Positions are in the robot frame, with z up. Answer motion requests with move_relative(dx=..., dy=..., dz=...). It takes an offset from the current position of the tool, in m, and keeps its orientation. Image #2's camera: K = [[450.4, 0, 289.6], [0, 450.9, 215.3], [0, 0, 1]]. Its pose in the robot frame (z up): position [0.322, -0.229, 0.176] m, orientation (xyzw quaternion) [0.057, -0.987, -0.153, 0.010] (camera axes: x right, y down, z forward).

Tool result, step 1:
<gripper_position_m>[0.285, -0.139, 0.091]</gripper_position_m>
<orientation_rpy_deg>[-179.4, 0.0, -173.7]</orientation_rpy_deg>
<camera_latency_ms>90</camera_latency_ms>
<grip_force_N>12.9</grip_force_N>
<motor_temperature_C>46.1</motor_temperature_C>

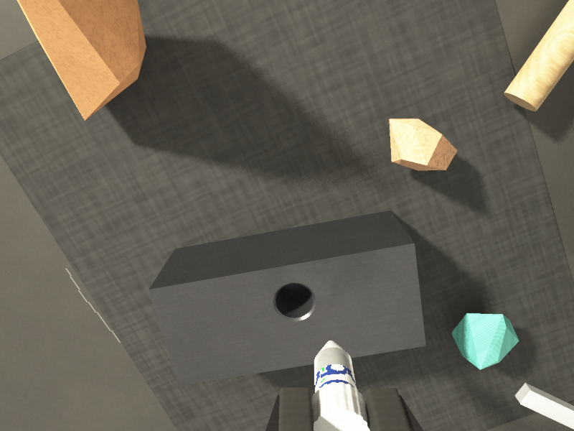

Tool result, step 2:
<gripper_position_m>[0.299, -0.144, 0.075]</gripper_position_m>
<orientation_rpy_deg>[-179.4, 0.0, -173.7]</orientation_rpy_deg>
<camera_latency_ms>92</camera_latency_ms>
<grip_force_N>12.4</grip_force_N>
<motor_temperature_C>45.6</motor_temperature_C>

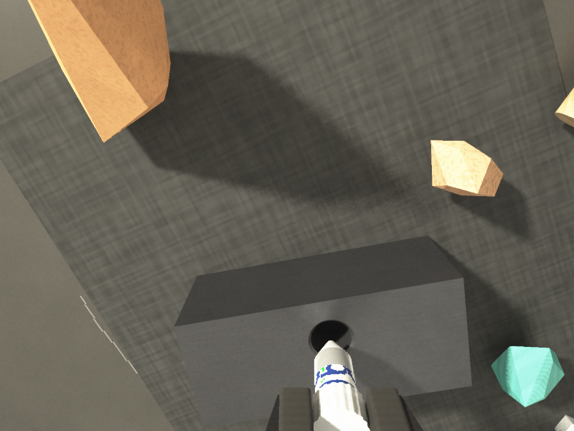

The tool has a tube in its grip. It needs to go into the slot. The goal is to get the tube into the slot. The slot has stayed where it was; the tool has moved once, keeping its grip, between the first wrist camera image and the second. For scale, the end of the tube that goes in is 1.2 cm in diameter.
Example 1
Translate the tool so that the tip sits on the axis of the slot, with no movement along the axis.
move_relative(dx=0.000, dy=0.000, dz=0.000)
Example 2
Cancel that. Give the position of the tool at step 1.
[0.285, -0.139, 0.091]
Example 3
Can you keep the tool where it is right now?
move_relative(dx=0.000, dy=0.000, dz=0.000)
